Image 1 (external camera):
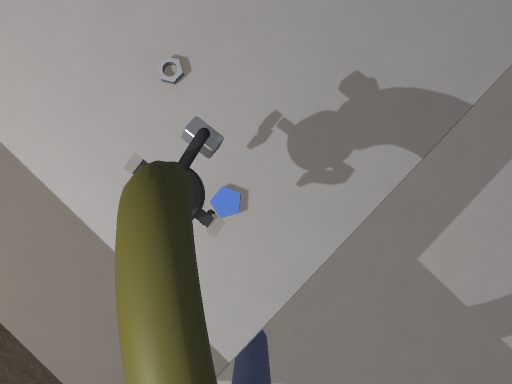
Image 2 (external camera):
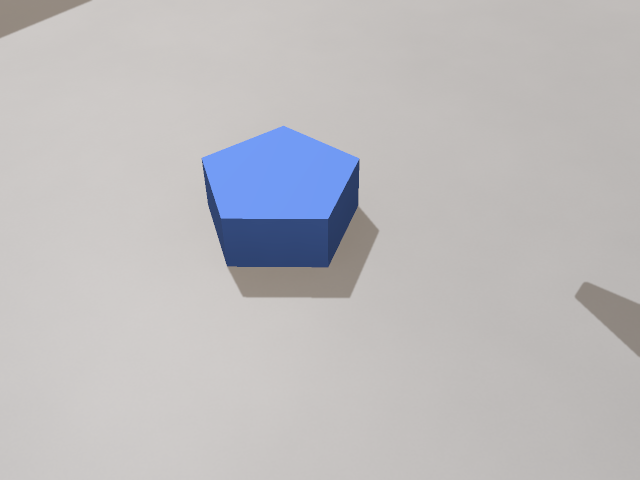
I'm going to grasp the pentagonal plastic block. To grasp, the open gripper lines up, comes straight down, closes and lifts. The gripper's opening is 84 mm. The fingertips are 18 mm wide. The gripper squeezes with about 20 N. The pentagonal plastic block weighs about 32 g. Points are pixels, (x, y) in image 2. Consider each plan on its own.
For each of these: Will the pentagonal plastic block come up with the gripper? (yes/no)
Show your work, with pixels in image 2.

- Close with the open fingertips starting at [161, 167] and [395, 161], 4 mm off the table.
Way in: clear.
The fingers overlap it by 16 mm from their tips.
They only catch its edge, so the first finger pushes it aside.
Answer: no

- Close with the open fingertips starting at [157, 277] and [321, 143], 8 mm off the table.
Way in: clear.
The fingers overlap it by 12 mm from their tips.
Width at the pads: 48 mm
Once gripped, the pads press on it about 20° from head-on.
Weight: about 32 g
Center of mass: [280, 198], 9 mm horizontally from the middle of where it's gripped
The pads can hold that.
Answer: yes

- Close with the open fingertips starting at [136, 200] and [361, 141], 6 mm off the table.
Way in: clear.
The fingers overlap it by 14 mm from their tips.
Width at the pads: 37 mm
Once gripped, the pads press on it about 20° from head-on.
Weight: about 32 g
Center of mass: [280, 198], 20 mm horizontally from the middle of where it's gripped
The pads can hold that.
Answer: yes
